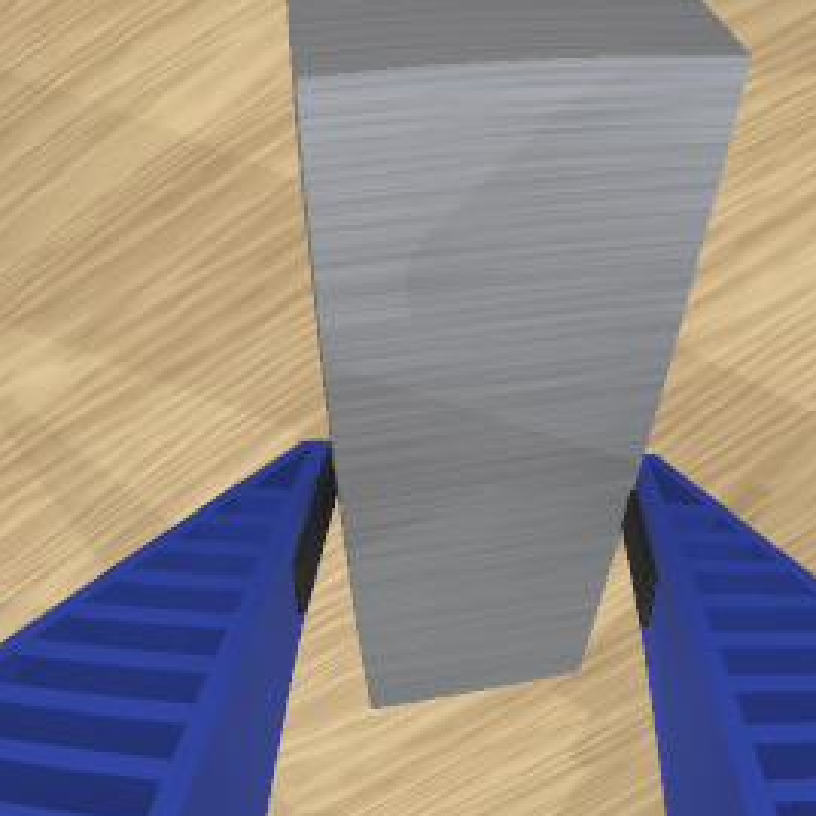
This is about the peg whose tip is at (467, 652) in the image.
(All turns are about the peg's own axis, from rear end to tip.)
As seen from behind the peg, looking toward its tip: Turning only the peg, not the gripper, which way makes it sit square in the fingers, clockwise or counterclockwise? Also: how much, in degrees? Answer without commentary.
clockwise, 14°
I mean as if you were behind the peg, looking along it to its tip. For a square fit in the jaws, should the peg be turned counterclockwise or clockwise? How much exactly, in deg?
clockwise, 14°
